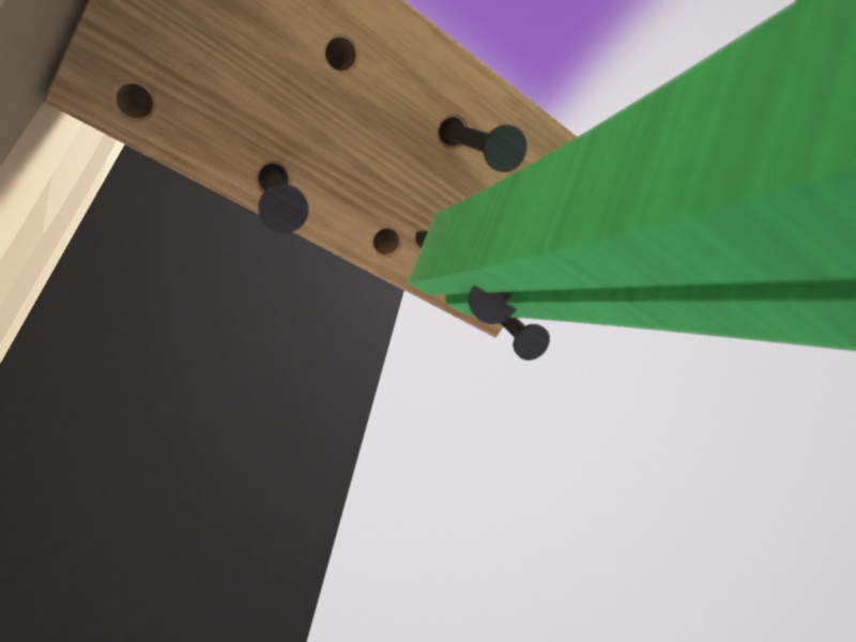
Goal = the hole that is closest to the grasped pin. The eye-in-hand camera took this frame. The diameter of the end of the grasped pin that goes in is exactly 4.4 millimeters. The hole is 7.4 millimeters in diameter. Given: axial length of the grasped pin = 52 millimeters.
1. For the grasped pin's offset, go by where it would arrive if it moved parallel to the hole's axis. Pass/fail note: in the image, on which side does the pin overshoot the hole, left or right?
Right
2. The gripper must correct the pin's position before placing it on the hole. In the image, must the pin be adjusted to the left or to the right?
To the left
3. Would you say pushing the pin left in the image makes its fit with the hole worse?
No
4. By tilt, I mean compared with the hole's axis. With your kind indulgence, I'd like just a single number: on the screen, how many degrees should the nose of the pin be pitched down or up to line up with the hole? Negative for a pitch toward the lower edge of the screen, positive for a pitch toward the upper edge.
+2°
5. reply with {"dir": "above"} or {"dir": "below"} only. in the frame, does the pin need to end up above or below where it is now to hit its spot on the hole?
{"dir": "below"}
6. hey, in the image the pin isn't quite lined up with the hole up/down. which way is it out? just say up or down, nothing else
up
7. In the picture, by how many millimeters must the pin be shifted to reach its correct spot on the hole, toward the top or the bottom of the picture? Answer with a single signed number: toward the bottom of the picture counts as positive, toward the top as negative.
+5 mm
